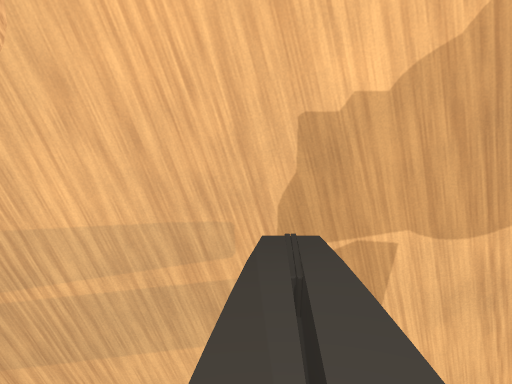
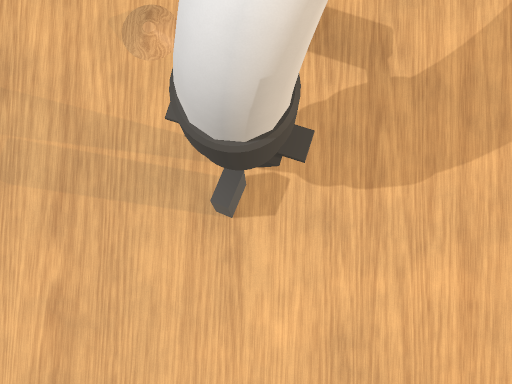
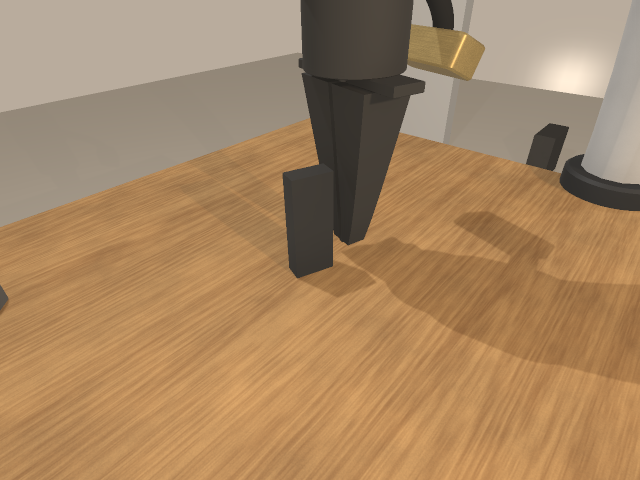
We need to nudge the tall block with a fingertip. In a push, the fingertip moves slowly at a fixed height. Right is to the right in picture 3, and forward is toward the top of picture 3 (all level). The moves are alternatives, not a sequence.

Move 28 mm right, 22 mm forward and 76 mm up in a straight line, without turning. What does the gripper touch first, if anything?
Nothing

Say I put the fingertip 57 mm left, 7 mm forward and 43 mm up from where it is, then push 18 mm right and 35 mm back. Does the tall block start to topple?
Yes

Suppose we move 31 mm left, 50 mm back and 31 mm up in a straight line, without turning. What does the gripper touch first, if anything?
The tall block
